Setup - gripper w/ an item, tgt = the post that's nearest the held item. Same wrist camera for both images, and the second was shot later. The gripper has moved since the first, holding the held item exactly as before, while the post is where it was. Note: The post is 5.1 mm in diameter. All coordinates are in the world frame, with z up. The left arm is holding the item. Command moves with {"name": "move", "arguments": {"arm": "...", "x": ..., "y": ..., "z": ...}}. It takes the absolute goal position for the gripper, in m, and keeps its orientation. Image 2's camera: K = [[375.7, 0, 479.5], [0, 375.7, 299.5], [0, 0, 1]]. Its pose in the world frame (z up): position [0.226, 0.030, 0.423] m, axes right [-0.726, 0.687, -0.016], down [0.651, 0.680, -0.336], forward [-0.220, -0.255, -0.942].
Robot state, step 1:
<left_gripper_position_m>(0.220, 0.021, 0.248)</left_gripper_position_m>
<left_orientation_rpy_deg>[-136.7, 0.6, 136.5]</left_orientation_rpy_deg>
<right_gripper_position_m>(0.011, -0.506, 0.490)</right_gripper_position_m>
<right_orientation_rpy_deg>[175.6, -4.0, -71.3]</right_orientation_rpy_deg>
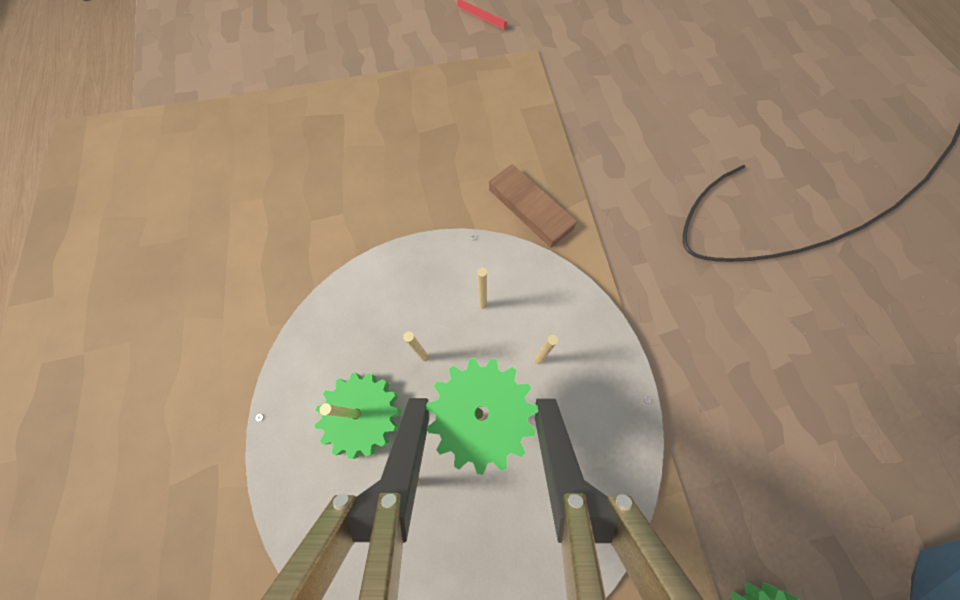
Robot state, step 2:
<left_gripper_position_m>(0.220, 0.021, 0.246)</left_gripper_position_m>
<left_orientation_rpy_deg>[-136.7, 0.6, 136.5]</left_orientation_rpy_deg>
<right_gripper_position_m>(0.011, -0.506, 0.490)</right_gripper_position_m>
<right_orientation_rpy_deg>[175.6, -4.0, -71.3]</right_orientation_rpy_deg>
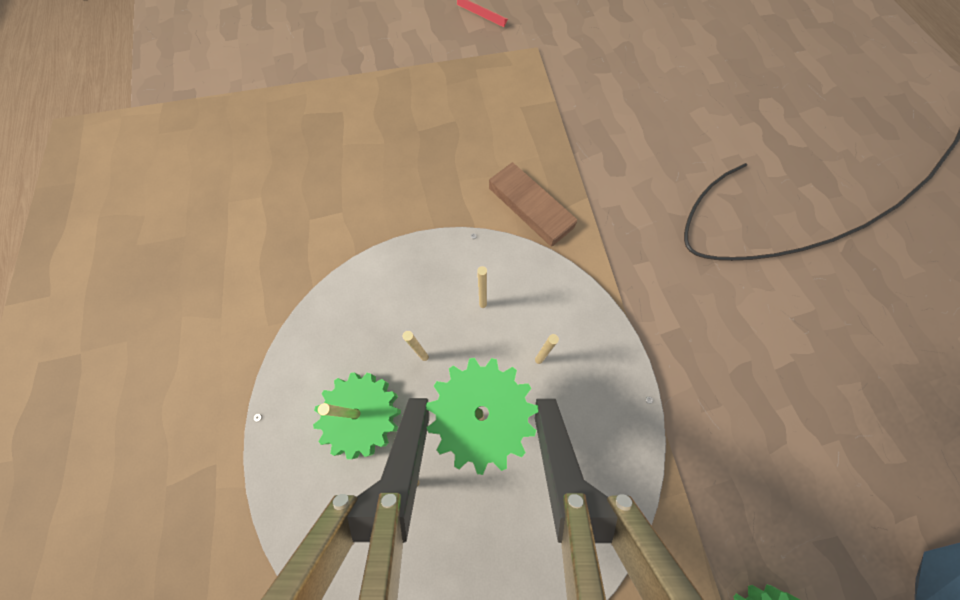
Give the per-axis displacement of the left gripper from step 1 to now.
(0.000, 0.000, -0.002)
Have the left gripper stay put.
{"name": "move", "arguments": {"arm": "left", "x": 0.220, "y": 0.021, "z": 0.246}}
